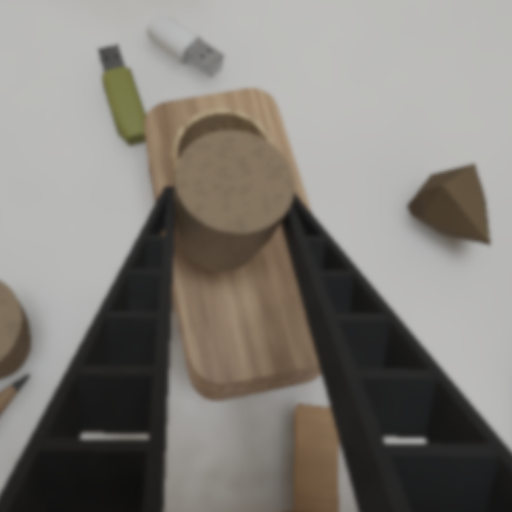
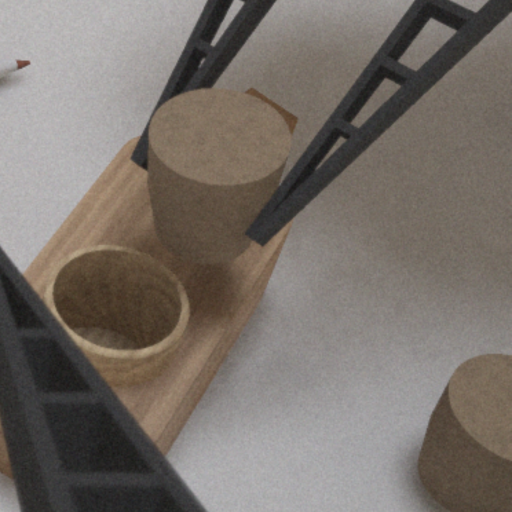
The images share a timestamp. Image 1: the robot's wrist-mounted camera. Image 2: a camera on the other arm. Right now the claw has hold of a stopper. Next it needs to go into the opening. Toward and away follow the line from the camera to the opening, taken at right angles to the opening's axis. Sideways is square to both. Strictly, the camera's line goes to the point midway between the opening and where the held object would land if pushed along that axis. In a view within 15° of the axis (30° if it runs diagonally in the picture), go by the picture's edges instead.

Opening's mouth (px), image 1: (223, 151)
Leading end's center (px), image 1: (220, 235)
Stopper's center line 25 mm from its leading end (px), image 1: (233, 185)
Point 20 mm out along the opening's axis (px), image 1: (228, 112)
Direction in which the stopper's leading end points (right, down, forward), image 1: [-0.06, 0.54, 0.84]
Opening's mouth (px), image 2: (116, 298)
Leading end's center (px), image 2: (203, 227)
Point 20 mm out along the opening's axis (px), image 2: (133, 234)
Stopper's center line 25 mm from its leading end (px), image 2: (217, 144)
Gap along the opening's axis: 2.8 mm
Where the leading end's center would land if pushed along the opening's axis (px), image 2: (200, 235)
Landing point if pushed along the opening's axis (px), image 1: (219, 239)

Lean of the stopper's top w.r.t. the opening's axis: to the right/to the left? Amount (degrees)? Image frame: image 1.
Right, 3°

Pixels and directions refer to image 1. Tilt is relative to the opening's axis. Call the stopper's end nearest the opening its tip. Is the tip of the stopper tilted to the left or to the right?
The tip is tilted to the left.

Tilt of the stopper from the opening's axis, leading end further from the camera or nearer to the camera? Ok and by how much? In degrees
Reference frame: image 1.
Nearer, 5°

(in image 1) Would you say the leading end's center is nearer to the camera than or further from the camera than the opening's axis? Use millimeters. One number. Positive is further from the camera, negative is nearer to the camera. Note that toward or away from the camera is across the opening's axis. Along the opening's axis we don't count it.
-26.0

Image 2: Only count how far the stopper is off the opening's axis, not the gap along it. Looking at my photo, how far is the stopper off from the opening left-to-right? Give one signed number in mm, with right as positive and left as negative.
+12.5 mm

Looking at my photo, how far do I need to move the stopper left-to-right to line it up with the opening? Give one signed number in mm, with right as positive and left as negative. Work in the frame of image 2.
-12.5 mm
